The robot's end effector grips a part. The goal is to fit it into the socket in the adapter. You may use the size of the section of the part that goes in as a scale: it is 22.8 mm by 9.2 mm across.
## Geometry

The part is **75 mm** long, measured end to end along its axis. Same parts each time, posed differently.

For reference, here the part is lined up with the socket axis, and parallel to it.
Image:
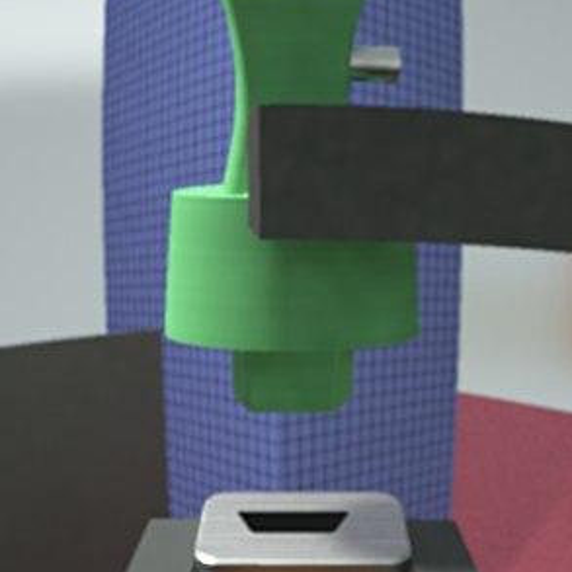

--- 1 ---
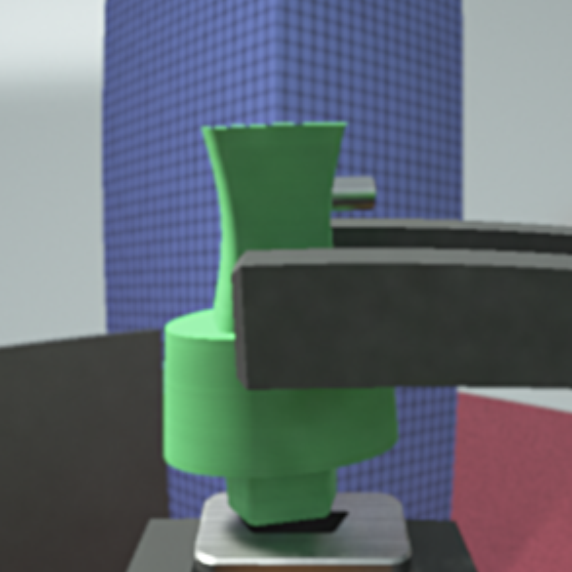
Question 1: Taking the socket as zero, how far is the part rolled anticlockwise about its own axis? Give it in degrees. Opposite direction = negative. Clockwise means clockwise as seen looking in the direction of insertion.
11

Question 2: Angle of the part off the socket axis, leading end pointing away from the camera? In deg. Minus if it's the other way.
0

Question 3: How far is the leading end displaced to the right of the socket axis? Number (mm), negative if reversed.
-1.3

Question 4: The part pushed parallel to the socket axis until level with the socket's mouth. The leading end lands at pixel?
(286, 518)

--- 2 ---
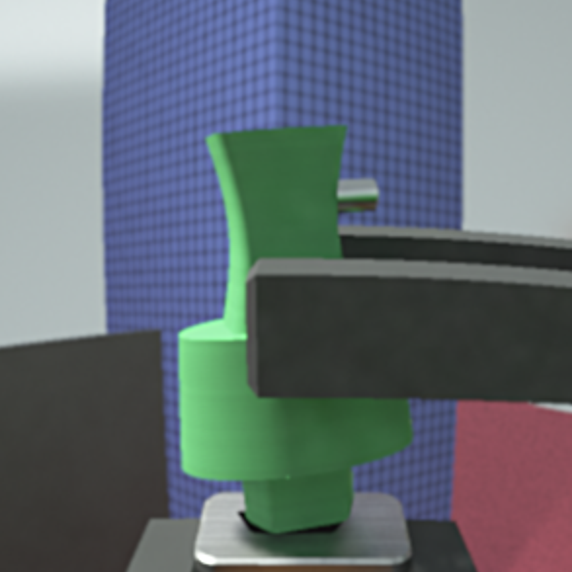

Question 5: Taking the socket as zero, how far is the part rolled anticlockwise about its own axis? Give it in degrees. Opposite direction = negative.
15

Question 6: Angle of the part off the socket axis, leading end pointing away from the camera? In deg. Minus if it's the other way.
-5

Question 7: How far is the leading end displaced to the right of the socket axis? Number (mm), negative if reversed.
2.5

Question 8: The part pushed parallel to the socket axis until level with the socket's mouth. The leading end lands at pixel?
(305, 522)

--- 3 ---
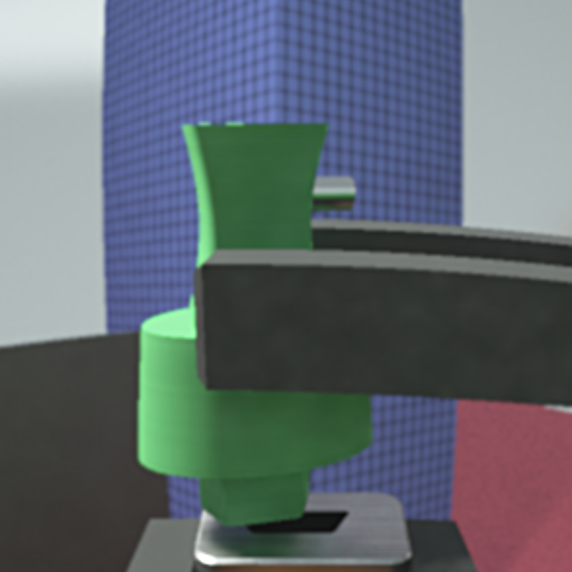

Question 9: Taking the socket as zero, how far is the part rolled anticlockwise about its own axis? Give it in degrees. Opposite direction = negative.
15

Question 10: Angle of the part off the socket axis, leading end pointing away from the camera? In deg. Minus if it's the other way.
-1

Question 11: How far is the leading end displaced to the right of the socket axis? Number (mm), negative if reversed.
-6.7

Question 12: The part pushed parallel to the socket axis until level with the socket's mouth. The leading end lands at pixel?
(259, 520)

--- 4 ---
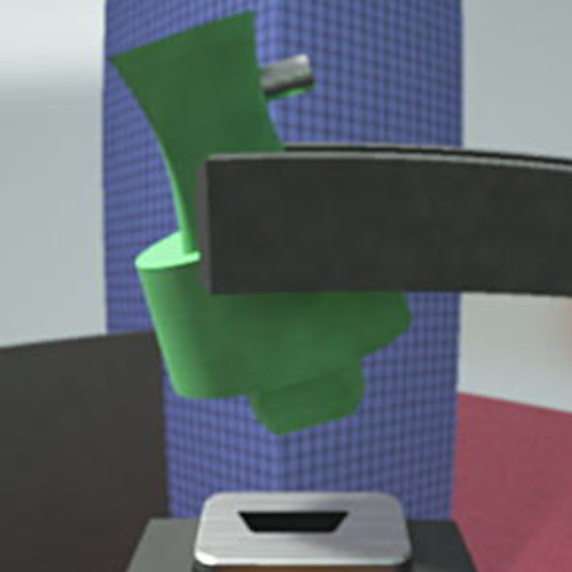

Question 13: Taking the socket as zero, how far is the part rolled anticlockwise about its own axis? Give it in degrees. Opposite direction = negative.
4

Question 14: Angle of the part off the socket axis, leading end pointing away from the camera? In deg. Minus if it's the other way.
9

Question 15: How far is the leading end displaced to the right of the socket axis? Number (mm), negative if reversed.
3.9

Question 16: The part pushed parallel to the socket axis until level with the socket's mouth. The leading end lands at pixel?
(312, 513)

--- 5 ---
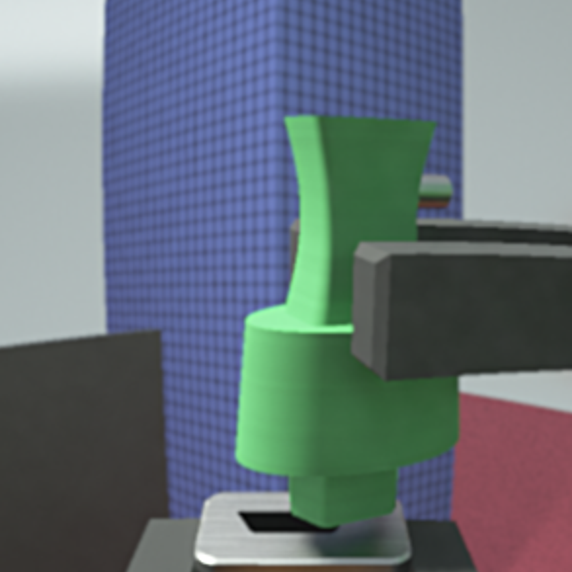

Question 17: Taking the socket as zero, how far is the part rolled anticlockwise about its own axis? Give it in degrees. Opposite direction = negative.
24

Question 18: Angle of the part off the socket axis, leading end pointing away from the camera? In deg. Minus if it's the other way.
-2

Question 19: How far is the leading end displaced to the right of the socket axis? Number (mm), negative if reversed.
11.4

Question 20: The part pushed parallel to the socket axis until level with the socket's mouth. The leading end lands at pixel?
(349, 524)

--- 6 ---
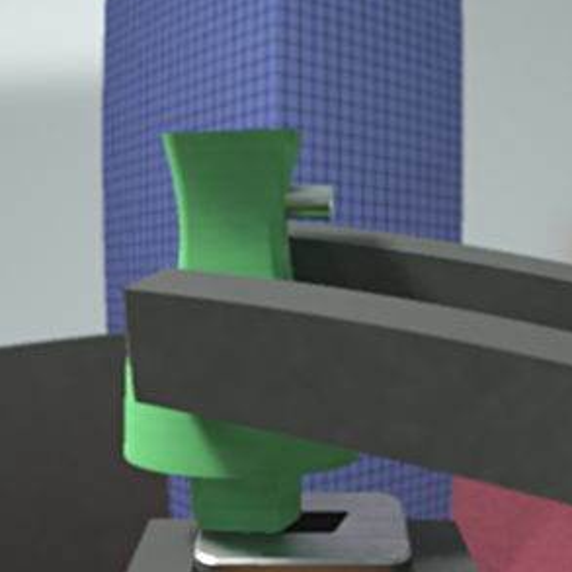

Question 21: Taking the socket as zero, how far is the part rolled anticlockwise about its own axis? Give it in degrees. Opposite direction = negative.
-6

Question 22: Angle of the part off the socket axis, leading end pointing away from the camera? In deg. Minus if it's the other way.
-6

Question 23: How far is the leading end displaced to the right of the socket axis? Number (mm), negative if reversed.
-10.1

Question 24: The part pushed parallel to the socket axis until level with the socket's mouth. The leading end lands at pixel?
(242, 525)
